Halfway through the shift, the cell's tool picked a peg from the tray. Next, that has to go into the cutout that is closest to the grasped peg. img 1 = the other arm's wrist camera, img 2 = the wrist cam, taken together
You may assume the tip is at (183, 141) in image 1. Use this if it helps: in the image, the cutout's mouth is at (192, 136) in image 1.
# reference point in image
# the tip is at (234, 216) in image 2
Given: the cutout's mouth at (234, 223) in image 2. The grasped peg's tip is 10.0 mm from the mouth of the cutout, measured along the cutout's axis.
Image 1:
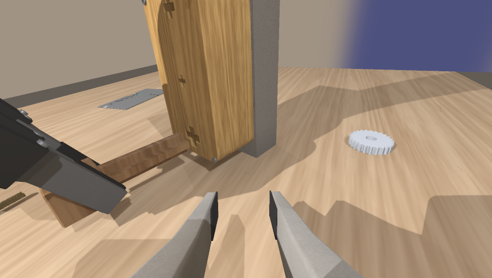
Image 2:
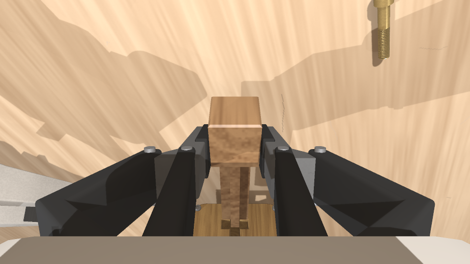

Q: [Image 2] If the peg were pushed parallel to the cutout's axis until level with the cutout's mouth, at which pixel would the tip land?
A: (234, 223)

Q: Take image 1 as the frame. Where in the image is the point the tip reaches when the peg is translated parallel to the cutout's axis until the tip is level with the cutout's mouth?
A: (192, 137)

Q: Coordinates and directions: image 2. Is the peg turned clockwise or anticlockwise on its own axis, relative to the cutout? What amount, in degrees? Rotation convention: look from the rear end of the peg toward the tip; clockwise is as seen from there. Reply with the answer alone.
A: 0°

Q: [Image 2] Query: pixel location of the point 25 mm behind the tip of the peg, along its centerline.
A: (234, 196)

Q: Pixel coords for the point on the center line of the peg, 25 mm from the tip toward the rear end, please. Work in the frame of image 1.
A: (159, 152)

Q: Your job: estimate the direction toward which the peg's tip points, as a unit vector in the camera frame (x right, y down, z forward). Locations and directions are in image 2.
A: [0.00, 0.76, 0.65]

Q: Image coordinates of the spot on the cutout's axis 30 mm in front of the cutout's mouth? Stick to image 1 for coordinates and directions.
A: (164, 149)

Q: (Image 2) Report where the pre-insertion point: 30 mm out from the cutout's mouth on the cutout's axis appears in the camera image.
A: (235, 201)

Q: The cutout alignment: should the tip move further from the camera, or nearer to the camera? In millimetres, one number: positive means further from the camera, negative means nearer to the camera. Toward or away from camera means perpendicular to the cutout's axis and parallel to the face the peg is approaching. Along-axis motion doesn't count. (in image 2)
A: -0.6

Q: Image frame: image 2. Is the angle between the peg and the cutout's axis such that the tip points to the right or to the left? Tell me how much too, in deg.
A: 0°
